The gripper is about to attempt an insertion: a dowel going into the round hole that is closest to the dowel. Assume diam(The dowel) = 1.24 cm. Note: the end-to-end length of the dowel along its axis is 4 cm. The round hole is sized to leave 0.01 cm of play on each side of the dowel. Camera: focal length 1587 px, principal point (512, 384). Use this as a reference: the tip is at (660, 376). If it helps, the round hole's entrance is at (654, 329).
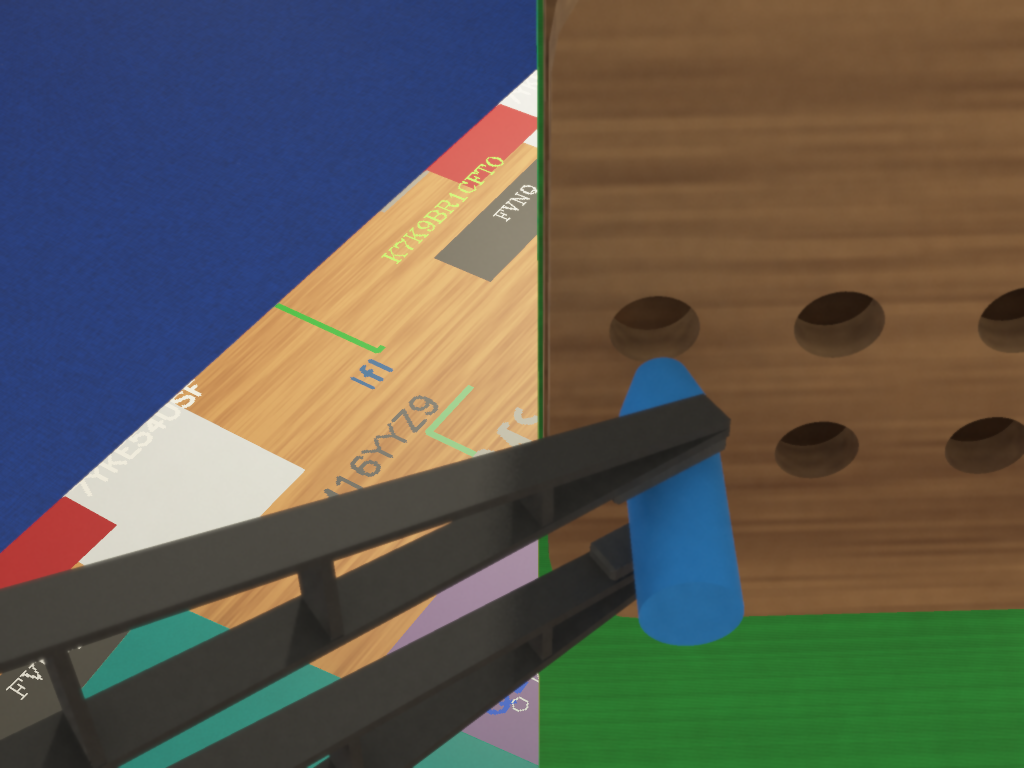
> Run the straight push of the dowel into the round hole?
Yes. It's lined up and straight, so slide it straight in.
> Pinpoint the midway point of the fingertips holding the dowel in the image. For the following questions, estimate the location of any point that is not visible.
(710, 468)
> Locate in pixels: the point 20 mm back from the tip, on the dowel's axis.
(675, 487)
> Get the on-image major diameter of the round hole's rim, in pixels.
91 px
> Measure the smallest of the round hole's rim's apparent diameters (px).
66 px
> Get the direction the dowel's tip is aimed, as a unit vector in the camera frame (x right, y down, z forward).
[-0.02, -0.71, 0.71]
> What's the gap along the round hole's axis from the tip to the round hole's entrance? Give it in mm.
9 mm
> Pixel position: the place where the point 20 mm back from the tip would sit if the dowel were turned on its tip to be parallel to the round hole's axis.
(675, 487)
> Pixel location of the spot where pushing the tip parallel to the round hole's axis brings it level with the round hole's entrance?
(655, 329)
